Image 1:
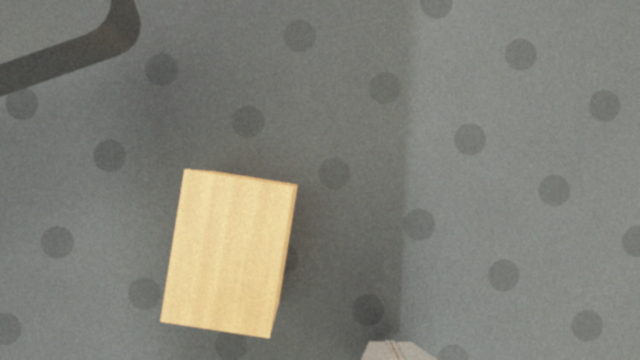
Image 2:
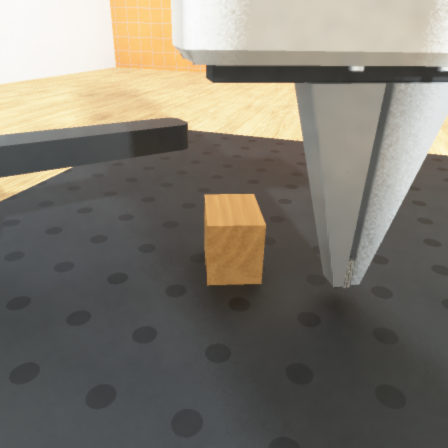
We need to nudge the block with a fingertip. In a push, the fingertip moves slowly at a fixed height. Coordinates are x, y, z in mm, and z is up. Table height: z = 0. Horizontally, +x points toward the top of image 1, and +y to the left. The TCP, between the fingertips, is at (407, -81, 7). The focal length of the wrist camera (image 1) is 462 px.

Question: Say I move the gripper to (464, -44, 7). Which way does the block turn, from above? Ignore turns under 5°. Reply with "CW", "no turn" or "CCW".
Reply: CCW
